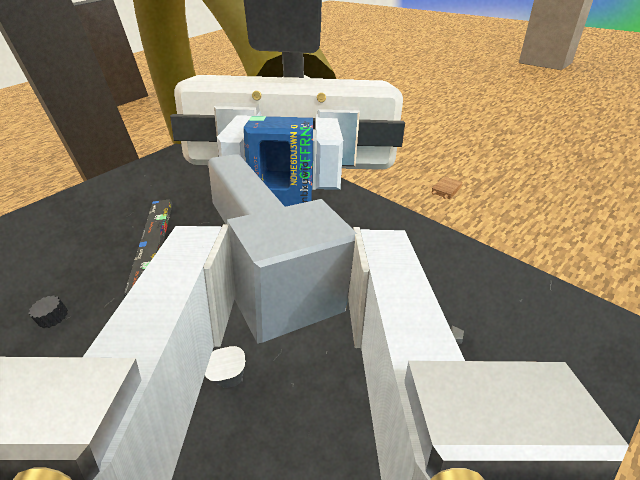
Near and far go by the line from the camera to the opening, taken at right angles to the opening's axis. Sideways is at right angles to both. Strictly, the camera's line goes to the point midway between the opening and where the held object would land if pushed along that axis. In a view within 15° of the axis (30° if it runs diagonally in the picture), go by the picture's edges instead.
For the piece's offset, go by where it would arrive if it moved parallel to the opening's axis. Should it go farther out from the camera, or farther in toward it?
Farther in toward the camera, 7 mm.
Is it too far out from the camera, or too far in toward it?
Too far out from the camera, 7 mm.
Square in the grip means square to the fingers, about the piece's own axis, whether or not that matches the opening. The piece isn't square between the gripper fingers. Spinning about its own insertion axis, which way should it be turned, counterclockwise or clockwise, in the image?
counterclockwise
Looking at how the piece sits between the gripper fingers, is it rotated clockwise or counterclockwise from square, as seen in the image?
Clockwise
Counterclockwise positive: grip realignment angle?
+2°
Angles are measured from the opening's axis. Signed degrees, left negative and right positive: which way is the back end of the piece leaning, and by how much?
+29°
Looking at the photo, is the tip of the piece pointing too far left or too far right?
It's pointing too far left.
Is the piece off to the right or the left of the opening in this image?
The left
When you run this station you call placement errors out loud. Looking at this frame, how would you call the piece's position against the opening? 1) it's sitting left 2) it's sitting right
1
